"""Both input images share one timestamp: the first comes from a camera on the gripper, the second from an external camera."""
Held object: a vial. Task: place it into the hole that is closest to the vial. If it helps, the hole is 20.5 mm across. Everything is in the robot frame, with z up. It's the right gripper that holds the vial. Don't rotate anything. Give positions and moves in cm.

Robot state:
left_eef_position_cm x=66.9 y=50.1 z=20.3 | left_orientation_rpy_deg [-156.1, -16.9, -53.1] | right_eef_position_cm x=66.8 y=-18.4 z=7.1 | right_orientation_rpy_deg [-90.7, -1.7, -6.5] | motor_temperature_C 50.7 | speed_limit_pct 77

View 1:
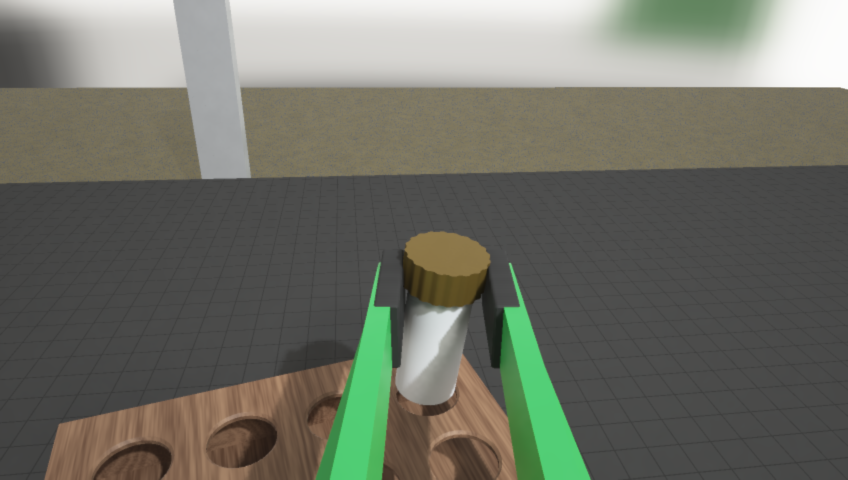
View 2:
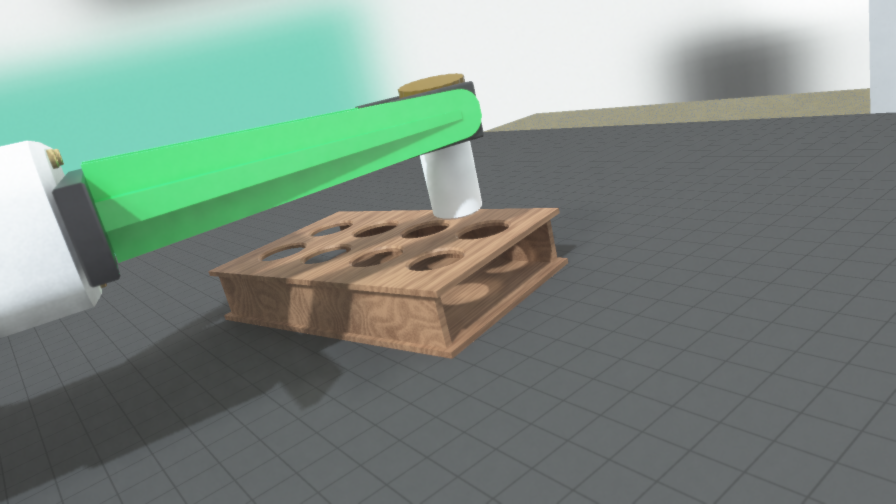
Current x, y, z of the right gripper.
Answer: x=66.8 y=-18.4 z=7.1
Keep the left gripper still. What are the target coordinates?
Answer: x=66.9 y=50.1 z=20.3
